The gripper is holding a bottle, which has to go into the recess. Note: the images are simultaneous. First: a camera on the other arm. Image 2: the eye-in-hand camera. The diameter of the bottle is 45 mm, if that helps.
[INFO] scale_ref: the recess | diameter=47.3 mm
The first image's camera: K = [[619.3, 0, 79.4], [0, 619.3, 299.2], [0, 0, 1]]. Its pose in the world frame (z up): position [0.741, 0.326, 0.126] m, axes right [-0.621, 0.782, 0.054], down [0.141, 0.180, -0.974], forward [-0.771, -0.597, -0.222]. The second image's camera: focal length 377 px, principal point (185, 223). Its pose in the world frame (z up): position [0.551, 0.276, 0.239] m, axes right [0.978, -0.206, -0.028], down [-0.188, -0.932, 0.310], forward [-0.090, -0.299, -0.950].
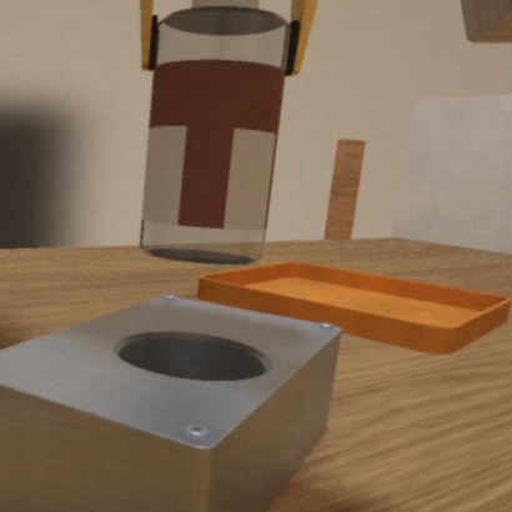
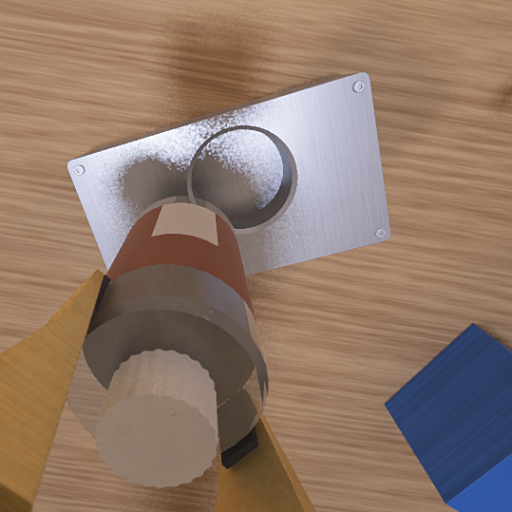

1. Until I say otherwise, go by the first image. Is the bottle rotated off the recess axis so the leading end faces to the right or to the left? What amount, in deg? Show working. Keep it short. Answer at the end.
Leading end at (199, 256)
50 mm back along its center line: (213, 116)
If it were straight, that would be at (213, 115)
The difference has a component of 0.4 px to the right
At about 2.89 px/mm, that's 0.4 / 2.89 = 0.1 mm
Its back end leans asin(0.1 / 50) = 0° that way
Answer: 0°

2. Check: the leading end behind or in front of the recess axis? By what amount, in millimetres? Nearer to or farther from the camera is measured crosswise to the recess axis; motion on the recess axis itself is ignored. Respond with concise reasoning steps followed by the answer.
The first image: leading end at (199, 256), recess at (191, 353)
The second image: leading end at (183, 247), recess at (241, 182)
Let g be the gap along the axis, d the offset away from the first image's camera, and s the offset to the right in the first image
s ≈ -0.4 mm
In the first image it looks 36.0 mm out along the axis: 0.96 g + 0.29 d = 36.0
In the second image it looks -33.9 mm across the axis (right is positive): -0.99 d - 0.14 s = -33.9
Solving: g = 27.1 mm, d = 34.3 mm
Answer: 34.3 mm behind

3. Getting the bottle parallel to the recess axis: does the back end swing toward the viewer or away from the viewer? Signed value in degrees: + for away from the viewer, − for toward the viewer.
-1
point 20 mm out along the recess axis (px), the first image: (197, 293)
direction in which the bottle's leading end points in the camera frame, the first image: [-0.06, 0.98, 0.20]
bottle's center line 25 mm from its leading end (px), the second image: (179, 274)
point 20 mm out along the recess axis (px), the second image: (247, 192)
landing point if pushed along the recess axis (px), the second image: (184, 226)
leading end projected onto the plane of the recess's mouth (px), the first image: (192, 327)
